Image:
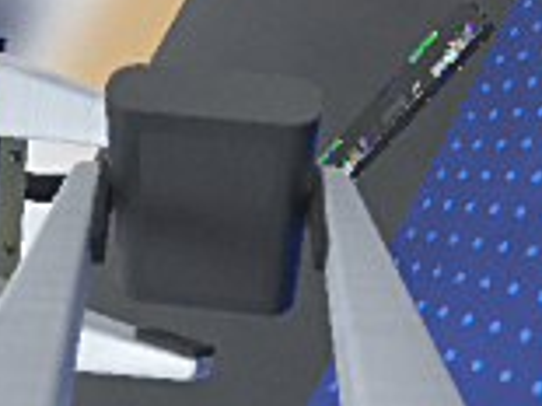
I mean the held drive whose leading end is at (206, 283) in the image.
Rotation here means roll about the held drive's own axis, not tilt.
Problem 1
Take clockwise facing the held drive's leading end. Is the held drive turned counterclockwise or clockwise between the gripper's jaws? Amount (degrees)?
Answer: counterclockwise, 6°

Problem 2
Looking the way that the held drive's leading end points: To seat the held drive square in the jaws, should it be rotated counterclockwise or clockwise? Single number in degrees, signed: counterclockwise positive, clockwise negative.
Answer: 6

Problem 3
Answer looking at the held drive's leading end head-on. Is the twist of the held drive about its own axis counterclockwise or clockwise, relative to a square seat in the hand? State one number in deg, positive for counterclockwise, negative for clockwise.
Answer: 6
